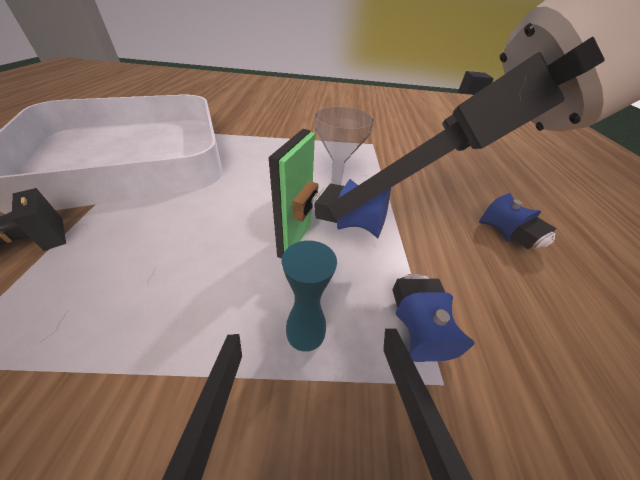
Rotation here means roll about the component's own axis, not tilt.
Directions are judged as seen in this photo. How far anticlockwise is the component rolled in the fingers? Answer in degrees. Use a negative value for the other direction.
22
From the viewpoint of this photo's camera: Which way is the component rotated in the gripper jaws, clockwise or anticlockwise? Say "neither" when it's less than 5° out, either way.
anticlockwise
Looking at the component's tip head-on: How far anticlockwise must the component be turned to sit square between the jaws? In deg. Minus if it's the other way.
22
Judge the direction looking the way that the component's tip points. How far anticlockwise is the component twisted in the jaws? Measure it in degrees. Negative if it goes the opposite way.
22
